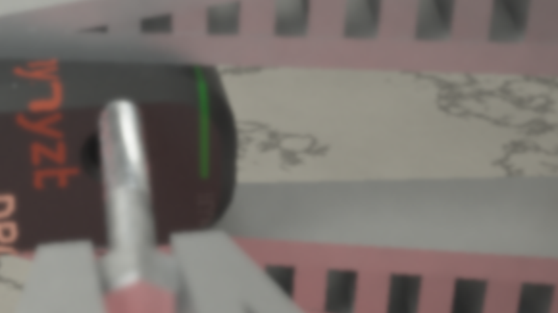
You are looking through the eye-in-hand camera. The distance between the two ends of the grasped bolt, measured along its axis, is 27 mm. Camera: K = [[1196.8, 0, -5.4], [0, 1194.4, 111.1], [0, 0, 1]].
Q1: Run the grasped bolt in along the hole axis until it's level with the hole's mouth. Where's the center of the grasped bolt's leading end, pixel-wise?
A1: [118, 106]
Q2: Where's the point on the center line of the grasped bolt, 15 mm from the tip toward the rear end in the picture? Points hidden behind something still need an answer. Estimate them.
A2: [129, 213]
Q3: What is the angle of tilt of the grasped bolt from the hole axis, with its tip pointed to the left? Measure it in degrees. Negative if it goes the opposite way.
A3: -2.6
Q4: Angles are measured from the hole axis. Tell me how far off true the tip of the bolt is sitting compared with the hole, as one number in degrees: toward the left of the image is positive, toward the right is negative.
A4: -2.6°
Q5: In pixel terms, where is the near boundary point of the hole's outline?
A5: [110, 134]
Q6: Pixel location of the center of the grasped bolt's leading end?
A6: [120, 118]
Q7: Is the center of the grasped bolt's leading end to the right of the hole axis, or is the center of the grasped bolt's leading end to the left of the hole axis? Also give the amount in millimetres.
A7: 1.2 mm right
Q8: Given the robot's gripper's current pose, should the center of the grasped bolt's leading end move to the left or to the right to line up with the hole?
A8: Left
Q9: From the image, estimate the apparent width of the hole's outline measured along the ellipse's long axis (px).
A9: 50
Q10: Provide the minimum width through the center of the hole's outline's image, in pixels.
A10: 42
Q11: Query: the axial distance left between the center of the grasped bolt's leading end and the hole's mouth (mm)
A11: 2.4
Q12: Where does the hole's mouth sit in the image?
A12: [114, 155]
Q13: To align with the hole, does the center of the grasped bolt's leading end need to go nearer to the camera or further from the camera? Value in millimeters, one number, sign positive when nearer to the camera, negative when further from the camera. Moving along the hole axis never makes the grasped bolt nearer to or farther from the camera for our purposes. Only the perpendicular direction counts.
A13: -5.5
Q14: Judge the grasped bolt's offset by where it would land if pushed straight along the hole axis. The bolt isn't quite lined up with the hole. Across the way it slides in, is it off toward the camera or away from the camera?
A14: toward
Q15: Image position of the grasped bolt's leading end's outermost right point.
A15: [141, 115]
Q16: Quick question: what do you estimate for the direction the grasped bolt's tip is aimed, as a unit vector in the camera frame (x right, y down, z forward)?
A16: [0.04, -0.54, 0.84]
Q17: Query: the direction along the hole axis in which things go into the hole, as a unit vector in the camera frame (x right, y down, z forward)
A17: [0.00, -0.49, 0.87]
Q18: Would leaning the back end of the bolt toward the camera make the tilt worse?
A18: No
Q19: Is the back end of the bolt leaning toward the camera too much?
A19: No
